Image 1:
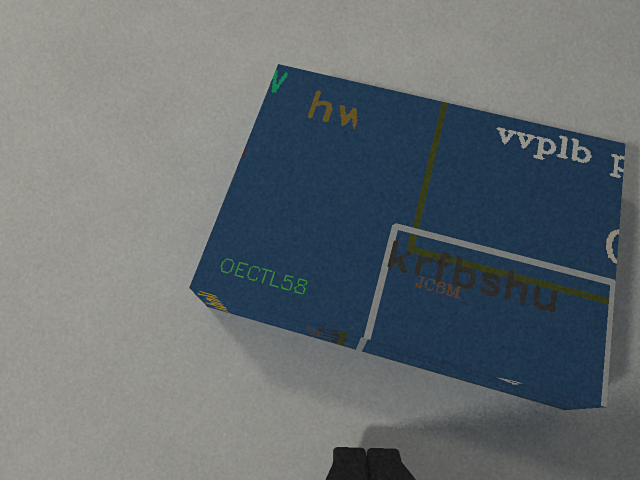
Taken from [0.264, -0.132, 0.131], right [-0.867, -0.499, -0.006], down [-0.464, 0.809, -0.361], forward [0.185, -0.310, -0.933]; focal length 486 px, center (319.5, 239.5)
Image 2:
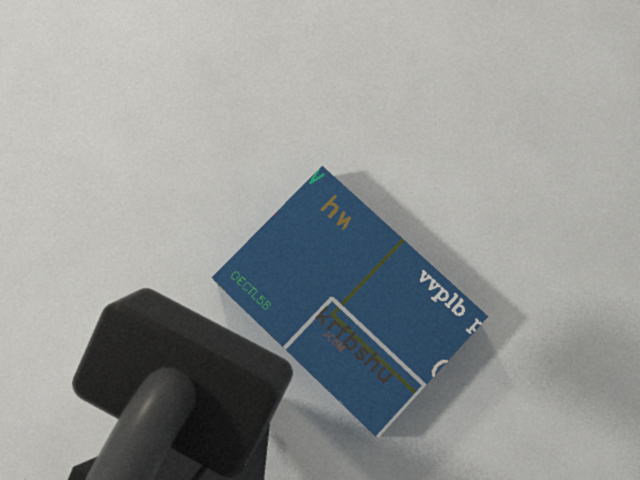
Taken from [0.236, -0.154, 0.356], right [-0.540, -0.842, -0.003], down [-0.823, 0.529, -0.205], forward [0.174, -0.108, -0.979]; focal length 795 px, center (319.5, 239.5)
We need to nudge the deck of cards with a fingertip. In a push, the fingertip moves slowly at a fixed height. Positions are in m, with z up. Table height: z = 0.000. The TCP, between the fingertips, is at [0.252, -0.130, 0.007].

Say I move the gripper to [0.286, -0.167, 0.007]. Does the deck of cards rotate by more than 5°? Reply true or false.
true

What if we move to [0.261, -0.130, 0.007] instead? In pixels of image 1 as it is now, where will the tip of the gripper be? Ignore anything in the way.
[331, 445]
